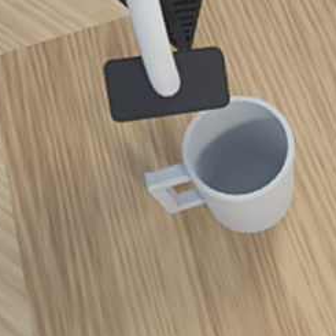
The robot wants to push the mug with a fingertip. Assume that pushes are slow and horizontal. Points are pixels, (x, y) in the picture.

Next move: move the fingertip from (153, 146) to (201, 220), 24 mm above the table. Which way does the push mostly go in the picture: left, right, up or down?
down

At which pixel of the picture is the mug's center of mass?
(236, 175)

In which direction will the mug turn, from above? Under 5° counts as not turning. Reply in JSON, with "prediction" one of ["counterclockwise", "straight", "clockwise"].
{"prediction": "counterclockwise"}
